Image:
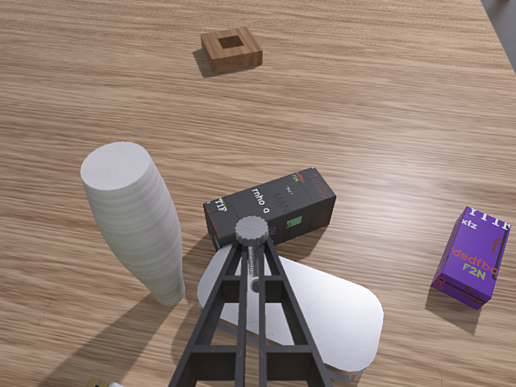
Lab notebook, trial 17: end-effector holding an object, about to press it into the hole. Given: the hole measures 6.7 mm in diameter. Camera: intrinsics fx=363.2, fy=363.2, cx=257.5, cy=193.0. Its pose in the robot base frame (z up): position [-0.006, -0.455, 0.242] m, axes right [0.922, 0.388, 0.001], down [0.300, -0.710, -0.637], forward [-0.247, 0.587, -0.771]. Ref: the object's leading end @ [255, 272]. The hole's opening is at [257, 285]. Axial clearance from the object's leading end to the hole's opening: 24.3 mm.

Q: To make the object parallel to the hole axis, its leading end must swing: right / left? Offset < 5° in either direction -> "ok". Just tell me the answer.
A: ok

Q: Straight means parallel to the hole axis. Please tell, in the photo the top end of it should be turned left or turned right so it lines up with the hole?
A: right
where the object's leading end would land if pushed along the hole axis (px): [255, 293]

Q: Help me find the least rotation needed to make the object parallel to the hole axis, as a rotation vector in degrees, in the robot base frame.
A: [8, 7, 0]

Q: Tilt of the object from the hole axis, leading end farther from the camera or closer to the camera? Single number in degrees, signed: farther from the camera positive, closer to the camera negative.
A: -10
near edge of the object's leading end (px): [255, 277]
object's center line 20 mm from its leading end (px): [253, 245]
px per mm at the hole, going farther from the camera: 1.7

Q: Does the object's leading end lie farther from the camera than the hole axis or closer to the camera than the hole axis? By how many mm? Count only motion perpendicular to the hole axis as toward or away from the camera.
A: 5 mm closer

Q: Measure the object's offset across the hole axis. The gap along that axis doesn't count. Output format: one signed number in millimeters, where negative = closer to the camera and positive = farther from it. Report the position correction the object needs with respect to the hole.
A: 5

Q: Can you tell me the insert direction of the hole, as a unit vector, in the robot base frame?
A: [0.00, 0.00, -1.00]

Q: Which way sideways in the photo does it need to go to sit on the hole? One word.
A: right

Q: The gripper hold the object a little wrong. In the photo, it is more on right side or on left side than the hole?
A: Left side
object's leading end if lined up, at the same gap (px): [257, 264]
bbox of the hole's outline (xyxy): [251, 280, 263, 291]

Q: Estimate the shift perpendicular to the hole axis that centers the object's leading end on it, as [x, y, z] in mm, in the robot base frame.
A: [-0.7, 4.7, 0.0]
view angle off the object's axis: 38°
